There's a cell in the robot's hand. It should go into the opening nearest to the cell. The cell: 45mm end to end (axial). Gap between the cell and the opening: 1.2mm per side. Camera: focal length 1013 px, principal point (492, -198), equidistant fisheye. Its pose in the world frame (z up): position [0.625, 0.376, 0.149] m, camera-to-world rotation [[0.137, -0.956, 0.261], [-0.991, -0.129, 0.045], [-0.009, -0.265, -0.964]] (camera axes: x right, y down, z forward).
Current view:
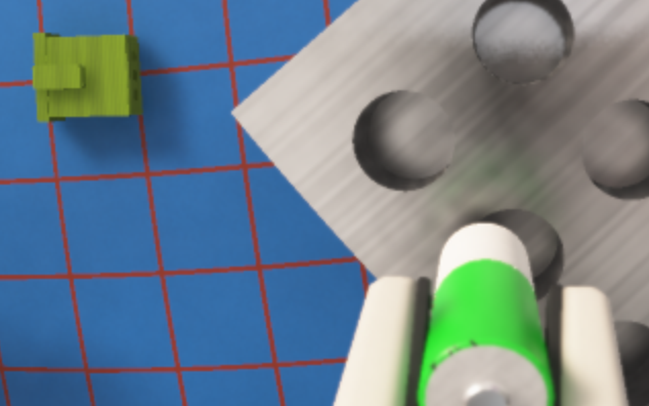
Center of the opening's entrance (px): (512, 258)
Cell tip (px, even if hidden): (484, 264)
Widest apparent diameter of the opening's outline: 103 px
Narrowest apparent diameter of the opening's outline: 98 px
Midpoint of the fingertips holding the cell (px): (489, 293)
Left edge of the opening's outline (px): (461, 258)
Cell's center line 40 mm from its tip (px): (485, 382)
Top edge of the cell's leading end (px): (484, 224)
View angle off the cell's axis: 15°
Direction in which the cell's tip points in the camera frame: [-0.01, 0.20, 0.98]
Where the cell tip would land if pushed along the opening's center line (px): (485, 255)
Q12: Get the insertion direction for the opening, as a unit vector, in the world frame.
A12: [0.00, 0.00, -1.00]
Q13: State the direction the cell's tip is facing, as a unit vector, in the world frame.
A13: [0.06, 0.03, -1.00]
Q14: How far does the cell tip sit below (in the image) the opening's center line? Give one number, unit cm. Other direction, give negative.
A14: 0.0
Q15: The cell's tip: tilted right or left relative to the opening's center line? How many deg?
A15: Left, 1°
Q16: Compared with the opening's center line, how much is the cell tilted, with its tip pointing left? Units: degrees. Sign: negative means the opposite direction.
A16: 1
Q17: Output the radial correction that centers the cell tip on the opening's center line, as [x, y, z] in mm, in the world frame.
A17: [0.1, -3.5, 0.0]
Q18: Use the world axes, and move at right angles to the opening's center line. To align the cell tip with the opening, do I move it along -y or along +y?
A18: -y
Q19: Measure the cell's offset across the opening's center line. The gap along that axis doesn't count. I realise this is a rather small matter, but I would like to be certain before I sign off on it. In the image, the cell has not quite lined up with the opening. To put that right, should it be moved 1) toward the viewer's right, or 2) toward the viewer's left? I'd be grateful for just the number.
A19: 1
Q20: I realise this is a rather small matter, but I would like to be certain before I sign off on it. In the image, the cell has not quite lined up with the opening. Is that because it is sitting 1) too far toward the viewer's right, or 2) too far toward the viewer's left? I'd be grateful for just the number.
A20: 2
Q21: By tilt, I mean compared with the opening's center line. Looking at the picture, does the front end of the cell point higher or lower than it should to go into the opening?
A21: higher
